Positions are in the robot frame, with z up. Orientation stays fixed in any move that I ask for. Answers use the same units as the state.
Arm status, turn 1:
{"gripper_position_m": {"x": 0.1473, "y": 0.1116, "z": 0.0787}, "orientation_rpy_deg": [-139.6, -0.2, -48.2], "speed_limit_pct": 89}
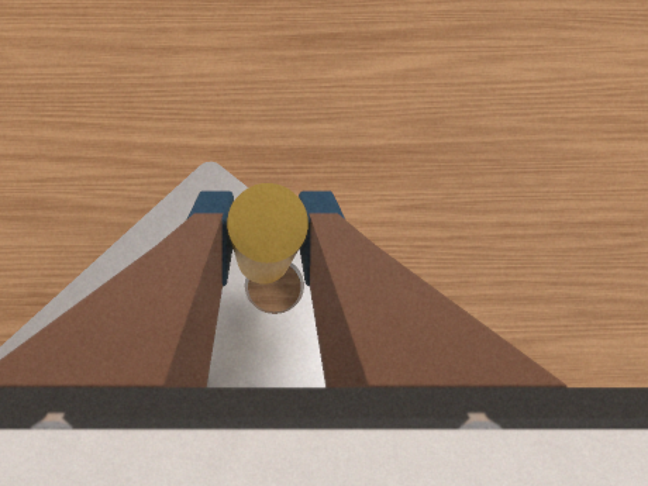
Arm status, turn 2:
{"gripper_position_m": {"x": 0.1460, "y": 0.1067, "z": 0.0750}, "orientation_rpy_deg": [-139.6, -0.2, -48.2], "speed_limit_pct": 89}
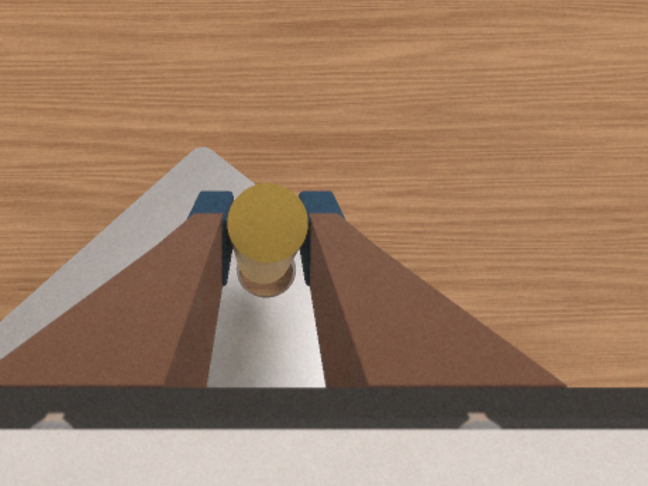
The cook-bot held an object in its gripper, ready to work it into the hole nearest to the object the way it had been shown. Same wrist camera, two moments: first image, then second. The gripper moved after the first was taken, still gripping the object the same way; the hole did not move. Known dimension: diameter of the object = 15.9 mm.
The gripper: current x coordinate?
0.1460 m

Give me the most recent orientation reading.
[-139.6, -0.2, -48.2]

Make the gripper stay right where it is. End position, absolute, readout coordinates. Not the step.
{"x": 0.1460, "y": 0.1067, "z": 0.0750}

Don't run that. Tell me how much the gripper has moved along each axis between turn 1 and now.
{"x": -0.0013, "y": -0.0049, "z": -0.0037}
